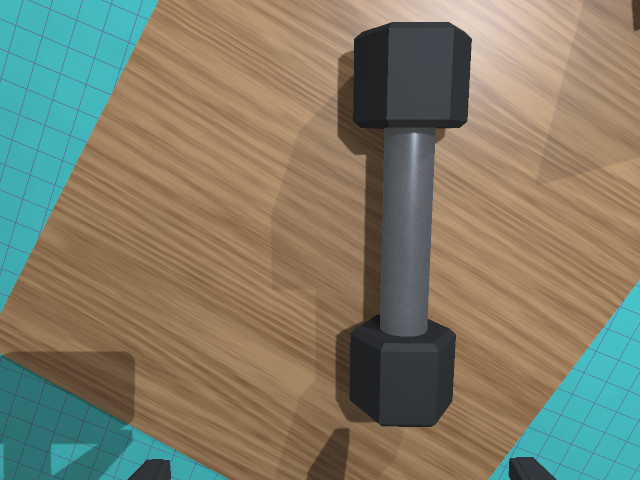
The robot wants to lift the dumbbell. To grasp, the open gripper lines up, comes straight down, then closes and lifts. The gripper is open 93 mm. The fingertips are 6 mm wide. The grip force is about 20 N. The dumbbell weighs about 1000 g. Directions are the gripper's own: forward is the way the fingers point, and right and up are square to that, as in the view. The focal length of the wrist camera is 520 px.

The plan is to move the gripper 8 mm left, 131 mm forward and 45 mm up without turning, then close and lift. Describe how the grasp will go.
A finger hits the dumbbell on the way in.
